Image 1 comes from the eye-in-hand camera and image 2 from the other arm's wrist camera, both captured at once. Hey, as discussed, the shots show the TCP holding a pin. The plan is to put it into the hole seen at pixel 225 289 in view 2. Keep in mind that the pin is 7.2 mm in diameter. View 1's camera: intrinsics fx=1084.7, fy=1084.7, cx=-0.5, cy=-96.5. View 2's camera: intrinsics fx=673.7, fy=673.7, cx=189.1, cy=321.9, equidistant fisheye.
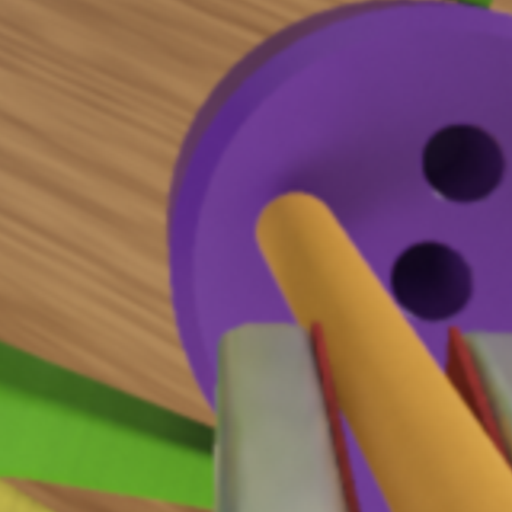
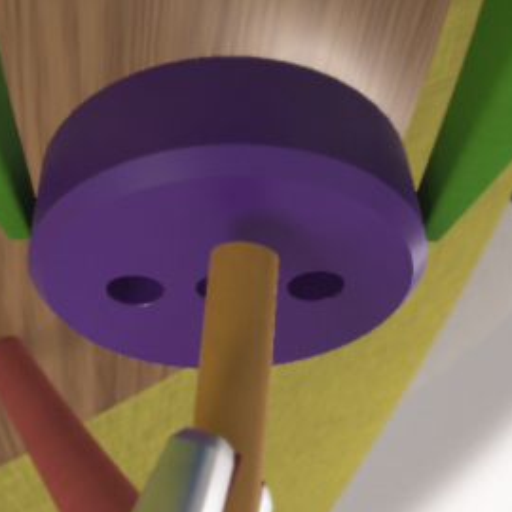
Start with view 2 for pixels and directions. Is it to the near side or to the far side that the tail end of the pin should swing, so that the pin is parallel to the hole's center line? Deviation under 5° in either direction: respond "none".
near side
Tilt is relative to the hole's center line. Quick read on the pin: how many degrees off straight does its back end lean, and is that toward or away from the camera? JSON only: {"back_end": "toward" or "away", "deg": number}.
{"back_end": "away", "deg": 8}
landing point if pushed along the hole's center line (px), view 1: [289, 219]
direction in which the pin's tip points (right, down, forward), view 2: [0.11, -0.94, 0.33]
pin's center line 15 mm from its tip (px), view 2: [232, 395]
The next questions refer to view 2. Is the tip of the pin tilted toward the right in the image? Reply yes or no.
yes
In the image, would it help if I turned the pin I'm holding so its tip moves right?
No
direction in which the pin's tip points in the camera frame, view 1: [0.03, -0.11, 0.99]
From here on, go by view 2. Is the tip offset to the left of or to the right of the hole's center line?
right
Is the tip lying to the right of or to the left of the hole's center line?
right
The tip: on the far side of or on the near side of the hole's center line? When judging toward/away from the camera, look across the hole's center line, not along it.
near side
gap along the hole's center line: 4.4 mm
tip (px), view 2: [244, 257]
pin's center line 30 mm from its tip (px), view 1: [407, 420]
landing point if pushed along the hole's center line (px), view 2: [242, 223]
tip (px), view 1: [295, 231]
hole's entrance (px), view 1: [431, 282]
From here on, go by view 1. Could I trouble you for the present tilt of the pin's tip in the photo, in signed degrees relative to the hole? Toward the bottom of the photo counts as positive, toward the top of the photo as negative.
-8°
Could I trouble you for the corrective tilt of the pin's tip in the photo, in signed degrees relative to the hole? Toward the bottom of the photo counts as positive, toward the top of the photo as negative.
+8°
